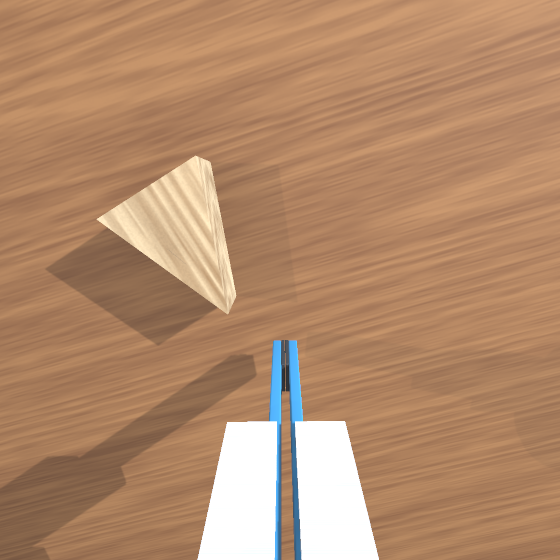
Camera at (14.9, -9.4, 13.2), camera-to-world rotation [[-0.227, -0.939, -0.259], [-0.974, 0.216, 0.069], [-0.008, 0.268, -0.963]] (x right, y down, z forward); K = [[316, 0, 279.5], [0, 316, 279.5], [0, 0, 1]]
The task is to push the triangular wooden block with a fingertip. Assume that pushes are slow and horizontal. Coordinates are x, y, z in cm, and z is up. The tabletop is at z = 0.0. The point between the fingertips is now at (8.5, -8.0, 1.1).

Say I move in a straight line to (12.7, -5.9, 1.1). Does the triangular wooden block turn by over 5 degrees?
Yes

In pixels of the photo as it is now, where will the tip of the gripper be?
(209, 269)
